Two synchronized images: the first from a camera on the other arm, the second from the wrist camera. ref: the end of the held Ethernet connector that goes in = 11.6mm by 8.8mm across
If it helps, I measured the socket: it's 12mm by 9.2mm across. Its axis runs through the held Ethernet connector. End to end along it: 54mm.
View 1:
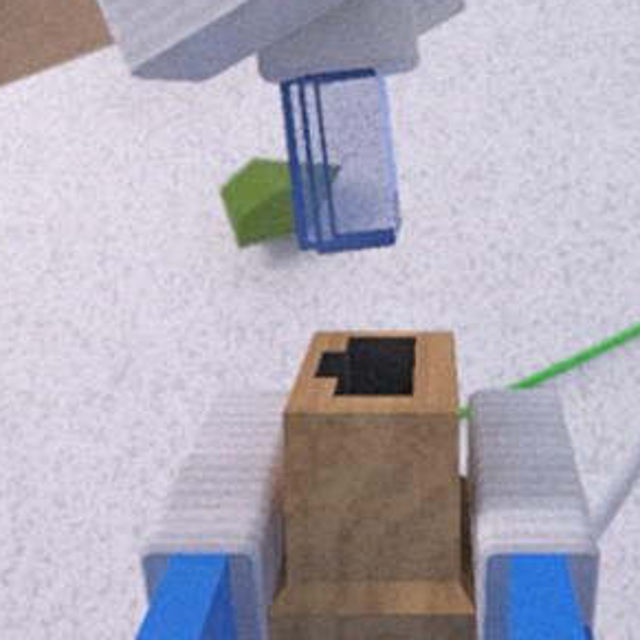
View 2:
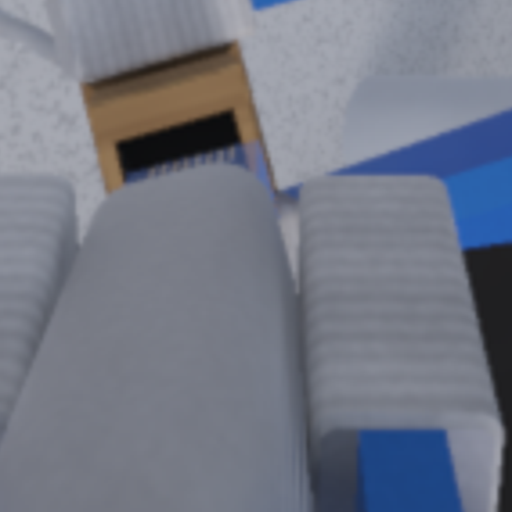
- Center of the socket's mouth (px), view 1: [378, 363]
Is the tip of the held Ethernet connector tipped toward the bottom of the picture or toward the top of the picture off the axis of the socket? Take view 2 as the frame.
Up
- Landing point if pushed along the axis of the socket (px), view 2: [197, 168]
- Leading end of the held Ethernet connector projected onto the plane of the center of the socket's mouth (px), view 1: [365, 369]
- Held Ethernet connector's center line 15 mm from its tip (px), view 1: [344, 75]
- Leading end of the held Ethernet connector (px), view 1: [363, 239]
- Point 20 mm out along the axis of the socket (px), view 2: [191, 201]
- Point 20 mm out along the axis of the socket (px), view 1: [376, 155]
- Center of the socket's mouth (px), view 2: [183, 160]
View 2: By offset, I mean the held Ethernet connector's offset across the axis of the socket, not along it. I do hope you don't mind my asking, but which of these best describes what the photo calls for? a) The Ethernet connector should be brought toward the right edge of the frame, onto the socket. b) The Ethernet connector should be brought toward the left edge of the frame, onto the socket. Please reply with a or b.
b
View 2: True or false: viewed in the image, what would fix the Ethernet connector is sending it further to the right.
False
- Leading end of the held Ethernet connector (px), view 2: [203, 193]
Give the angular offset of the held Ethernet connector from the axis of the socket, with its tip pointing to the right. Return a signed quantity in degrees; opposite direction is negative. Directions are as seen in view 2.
6
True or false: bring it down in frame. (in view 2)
False
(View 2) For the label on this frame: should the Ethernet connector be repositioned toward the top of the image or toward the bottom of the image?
Top
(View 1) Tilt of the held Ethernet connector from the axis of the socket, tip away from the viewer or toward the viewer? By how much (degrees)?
8° toward
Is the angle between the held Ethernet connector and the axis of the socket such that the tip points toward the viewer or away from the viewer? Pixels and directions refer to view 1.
Toward
